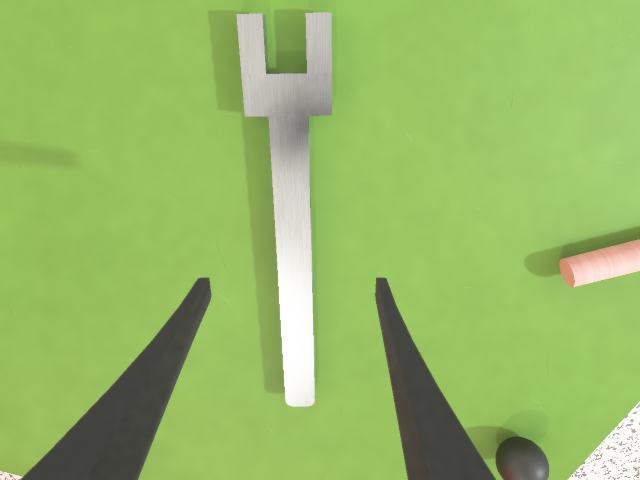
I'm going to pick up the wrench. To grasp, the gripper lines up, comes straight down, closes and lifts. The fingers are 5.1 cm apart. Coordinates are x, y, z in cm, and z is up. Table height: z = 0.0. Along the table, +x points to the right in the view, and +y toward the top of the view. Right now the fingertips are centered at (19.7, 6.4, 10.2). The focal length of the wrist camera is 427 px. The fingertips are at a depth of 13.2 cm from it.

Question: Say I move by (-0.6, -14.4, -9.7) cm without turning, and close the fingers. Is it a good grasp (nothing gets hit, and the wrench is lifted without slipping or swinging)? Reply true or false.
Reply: false

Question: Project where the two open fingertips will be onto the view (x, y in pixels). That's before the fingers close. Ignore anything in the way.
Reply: (260, 402) and (338, 402)

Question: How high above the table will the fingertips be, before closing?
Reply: 0.5 cm
